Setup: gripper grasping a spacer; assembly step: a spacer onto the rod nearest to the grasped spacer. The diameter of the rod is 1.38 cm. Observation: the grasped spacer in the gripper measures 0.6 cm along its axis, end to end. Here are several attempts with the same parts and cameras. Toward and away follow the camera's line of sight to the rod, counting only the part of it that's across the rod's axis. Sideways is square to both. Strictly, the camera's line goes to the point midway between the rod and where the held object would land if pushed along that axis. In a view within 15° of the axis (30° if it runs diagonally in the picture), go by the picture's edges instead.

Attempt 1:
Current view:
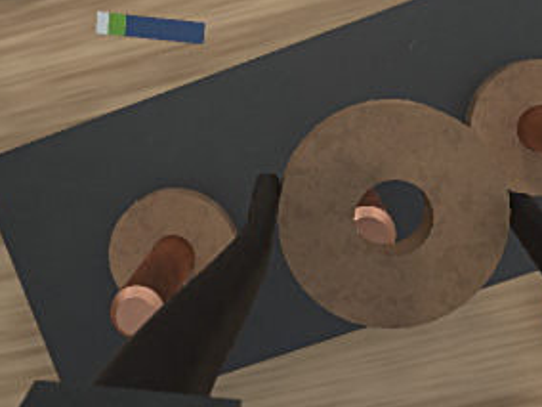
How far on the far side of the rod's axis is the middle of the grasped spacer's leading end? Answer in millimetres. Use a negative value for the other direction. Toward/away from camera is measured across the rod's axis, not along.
-12.8
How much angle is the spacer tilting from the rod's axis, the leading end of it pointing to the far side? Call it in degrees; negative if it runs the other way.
-3
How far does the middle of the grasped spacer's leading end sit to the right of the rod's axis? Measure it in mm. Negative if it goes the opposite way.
6.2
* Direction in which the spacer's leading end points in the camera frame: [0.00, -0.11, 0.99]

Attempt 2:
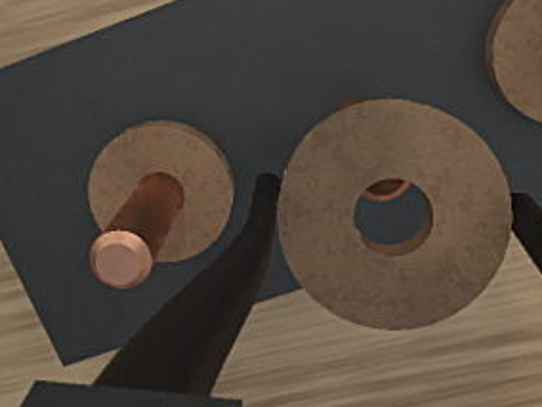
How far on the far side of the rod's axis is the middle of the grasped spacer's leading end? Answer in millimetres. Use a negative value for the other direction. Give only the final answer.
2.7
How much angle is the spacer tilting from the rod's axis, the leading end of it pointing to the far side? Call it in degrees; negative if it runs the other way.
7
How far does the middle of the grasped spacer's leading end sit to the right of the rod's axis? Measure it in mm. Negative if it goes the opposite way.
-2.1
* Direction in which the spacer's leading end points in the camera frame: [0.05, -0.07, 1.00]

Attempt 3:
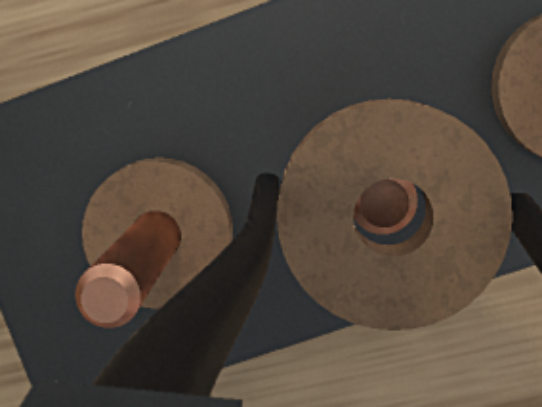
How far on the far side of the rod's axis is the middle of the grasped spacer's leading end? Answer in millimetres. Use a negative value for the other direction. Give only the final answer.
-0.1
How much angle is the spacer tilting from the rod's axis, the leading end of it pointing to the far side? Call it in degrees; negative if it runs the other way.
0
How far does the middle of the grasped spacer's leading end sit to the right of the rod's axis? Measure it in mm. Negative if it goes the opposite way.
0.1
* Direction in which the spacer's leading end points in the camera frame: [0.05, -0.07, 1.00]

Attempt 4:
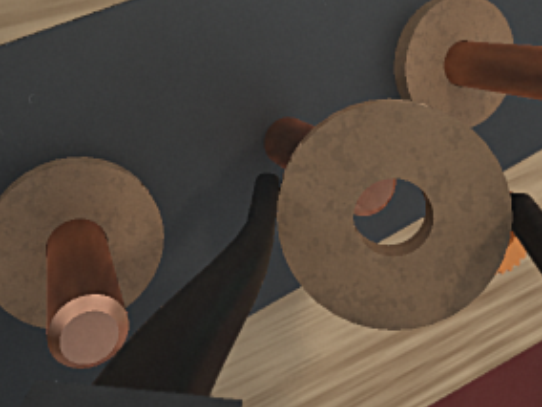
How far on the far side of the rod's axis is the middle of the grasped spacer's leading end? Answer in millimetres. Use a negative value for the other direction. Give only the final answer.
-1.7
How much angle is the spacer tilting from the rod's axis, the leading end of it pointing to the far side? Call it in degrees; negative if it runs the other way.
24
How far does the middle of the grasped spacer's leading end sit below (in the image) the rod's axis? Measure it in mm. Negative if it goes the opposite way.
2.3
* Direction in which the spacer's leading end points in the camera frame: [0.05, -0.07, 1.00]

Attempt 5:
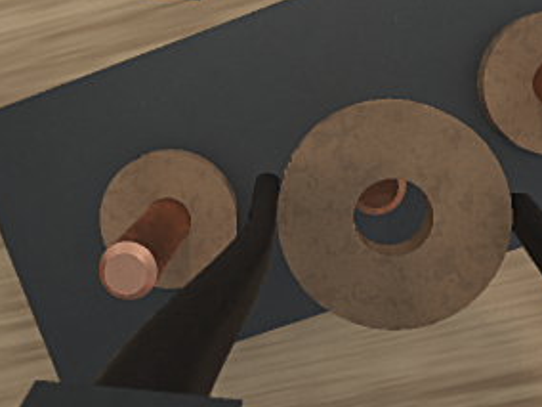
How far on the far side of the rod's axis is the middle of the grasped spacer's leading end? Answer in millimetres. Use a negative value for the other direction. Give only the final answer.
0.1
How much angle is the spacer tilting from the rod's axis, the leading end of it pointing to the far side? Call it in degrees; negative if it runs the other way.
0
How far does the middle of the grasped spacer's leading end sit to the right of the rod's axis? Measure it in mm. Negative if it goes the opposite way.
-0.1
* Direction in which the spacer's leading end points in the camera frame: [0.06, -0.07, 1.00]

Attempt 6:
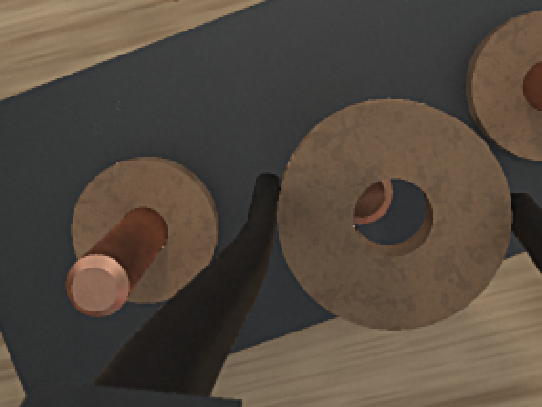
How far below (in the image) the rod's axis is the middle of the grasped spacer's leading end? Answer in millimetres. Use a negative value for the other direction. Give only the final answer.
0.3
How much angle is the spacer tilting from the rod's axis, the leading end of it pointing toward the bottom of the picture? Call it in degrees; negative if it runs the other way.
-1
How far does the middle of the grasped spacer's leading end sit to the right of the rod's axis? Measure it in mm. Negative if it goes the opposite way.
3.7
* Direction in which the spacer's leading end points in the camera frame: [0.05, -0.07, 1.00]
